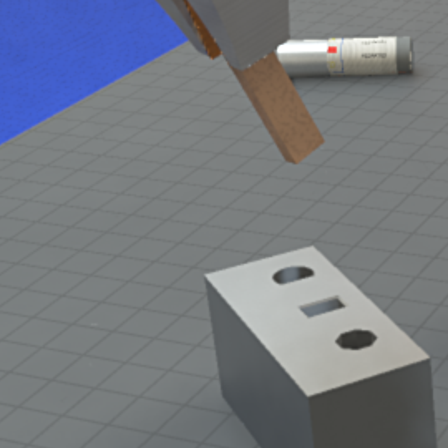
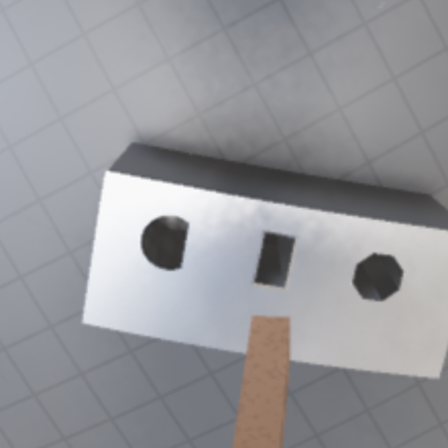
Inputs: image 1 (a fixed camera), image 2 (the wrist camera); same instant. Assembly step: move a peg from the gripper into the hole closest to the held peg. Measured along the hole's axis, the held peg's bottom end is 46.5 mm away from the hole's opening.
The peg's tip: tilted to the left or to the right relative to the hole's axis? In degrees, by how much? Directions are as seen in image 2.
9 degrees right
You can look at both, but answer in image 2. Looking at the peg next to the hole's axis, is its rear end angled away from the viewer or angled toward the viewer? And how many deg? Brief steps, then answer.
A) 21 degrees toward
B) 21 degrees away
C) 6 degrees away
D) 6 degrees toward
If it were straight, the peg would be seen about 23° from end-on
It's seen about 44° from end-on
Its rear end leans 44 - 23 = 21° away from the viewer, so its tip points toward the viewer
=> B
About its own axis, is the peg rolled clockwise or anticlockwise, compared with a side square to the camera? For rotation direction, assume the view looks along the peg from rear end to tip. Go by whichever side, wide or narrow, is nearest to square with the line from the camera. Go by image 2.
Anticlockwise
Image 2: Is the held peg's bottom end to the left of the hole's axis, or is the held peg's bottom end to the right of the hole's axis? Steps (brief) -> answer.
Tip at [271, 340], hole at [274, 261]
Gap along the axis ≈ 46.5 mm
Pushed straight in, it lands at [260, 255]
Its miss has a component of 12.9 px to the left
Scale that way ≈ 4.7 px/mm
Offset = 12.9 / 4.7 = 2.7 mm
=> Left
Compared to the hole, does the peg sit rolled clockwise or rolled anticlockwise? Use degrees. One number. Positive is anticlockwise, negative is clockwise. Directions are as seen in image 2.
+11
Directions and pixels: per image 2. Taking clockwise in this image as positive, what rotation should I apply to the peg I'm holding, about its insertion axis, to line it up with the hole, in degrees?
+11°
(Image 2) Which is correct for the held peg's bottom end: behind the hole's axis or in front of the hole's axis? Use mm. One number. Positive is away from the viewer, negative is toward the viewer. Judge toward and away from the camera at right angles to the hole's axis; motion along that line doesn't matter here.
-1.8
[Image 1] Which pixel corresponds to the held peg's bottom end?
[305, 151]
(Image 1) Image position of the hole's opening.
[323, 306]
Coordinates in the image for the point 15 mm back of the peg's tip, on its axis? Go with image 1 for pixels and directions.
[279, 107]
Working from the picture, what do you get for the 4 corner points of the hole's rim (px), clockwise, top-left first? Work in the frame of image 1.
[300, 306], [337, 296], [347, 305], [309, 316]
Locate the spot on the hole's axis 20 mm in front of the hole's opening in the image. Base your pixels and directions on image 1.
[316, 243]
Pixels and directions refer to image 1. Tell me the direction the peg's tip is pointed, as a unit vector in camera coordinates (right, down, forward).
[0.37, 0.76, 0.53]
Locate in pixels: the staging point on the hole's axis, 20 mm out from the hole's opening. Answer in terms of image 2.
[280, 292]
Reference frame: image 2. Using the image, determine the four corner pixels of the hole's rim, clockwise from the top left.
[264, 233], [296, 238], [285, 289], [254, 283]
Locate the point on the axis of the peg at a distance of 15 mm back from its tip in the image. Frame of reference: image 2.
[263, 412]
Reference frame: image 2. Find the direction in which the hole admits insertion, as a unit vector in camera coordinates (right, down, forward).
[0.00, -0.03, 1.00]
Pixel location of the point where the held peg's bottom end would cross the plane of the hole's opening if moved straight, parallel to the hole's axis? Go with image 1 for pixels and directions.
[321, 301]
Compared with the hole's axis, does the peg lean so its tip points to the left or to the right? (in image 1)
Right
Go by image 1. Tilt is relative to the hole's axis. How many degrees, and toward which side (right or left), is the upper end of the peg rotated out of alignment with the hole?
21° to the left
